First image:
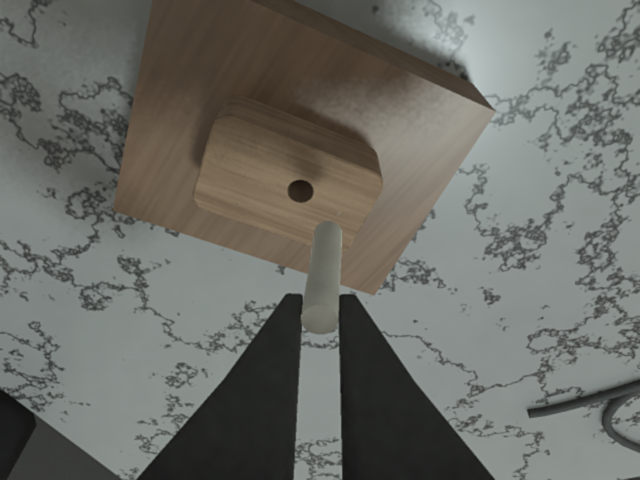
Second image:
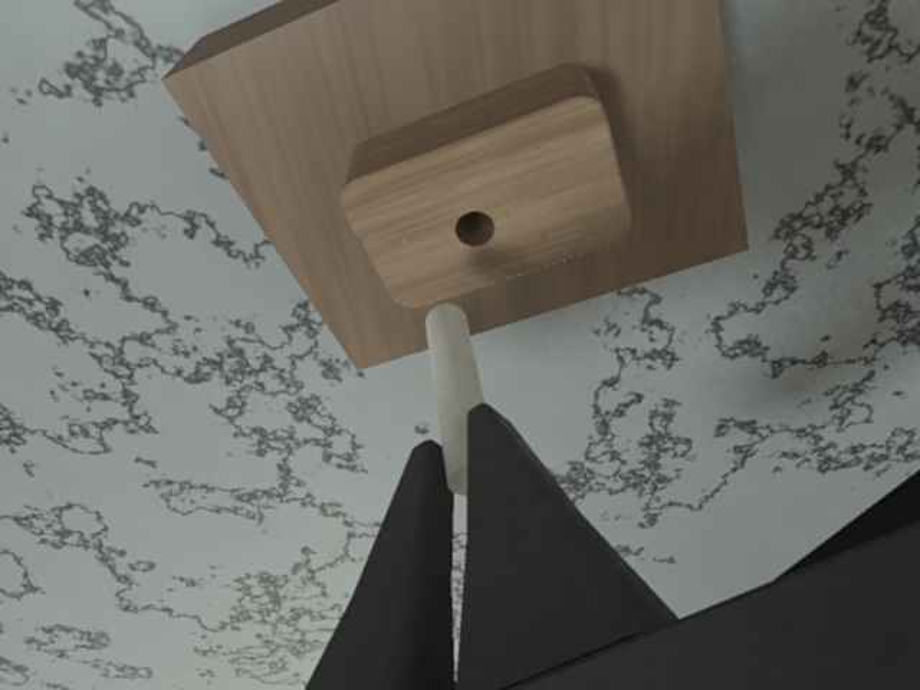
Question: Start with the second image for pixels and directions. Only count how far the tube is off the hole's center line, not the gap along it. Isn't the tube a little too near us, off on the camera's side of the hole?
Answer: No

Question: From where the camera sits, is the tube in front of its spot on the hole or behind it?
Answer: behind

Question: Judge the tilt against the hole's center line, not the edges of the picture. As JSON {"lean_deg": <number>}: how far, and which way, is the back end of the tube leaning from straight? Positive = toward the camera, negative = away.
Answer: {"lean_deg": -2.3}

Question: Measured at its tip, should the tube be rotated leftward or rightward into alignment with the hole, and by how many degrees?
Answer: Rightward, 6.2°

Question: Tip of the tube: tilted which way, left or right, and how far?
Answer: 6.2° to the left

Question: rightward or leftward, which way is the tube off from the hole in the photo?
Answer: leftward

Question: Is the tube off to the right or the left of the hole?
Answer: It's off to the left.
